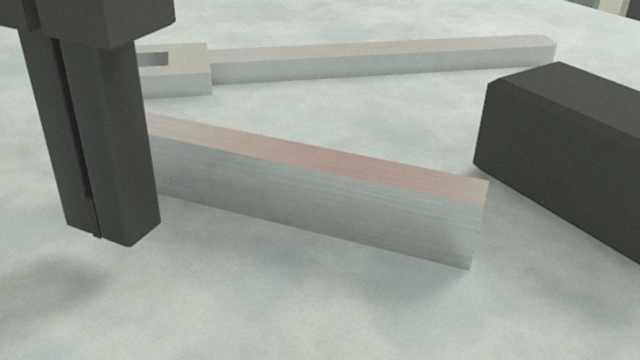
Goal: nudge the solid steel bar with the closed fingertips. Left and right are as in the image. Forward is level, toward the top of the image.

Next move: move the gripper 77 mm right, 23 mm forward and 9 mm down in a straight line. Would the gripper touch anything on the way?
Yes.
